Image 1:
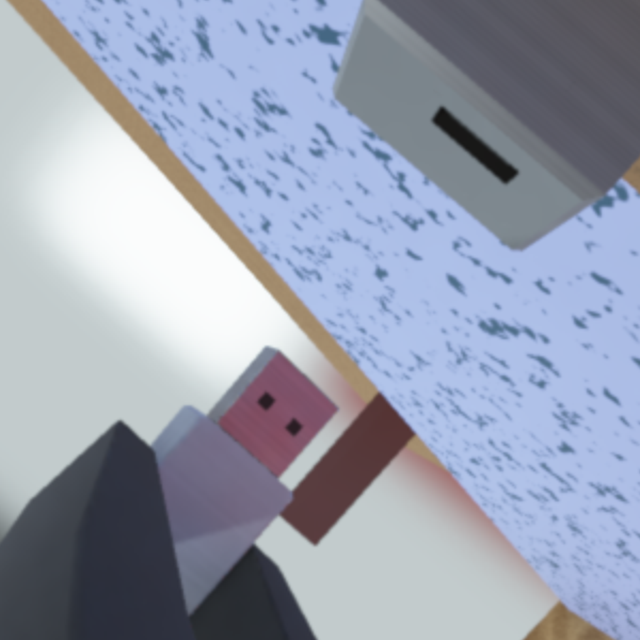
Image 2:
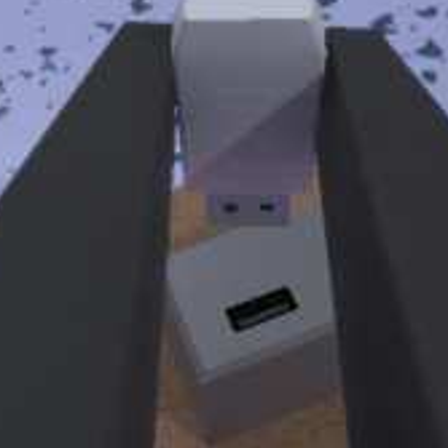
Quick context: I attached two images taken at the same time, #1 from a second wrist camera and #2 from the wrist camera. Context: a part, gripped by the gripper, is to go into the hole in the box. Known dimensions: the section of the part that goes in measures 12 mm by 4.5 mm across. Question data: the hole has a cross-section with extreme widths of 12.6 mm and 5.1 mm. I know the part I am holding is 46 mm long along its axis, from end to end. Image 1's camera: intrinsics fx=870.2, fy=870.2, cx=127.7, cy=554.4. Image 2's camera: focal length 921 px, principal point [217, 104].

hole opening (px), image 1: [474, 146]
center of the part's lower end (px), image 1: [303, 376]
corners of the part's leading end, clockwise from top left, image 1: [265, 343], [278, 348], [341, 409], [326, 402]
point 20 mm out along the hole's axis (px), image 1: [363, 275]
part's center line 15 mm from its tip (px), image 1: [226, 466]
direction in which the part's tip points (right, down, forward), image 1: [0.64, -0.75, -0.13]
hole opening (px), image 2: [261, 309]
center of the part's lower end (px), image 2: [248, 215]
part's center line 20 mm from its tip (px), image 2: [248, 136]
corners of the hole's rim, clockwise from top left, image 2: [223, 309], [287, 285], [299, 308], [234, 333]
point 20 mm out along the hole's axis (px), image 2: [262, 255]
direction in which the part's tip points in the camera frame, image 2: [0.03, 0.62, 0.79]
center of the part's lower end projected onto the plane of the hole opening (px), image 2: [248, 314]
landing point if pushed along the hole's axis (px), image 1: [490, 159]
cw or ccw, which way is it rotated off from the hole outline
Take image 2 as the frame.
cw
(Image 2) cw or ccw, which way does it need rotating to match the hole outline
ccw
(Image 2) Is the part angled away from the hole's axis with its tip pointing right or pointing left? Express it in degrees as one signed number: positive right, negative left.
0.0
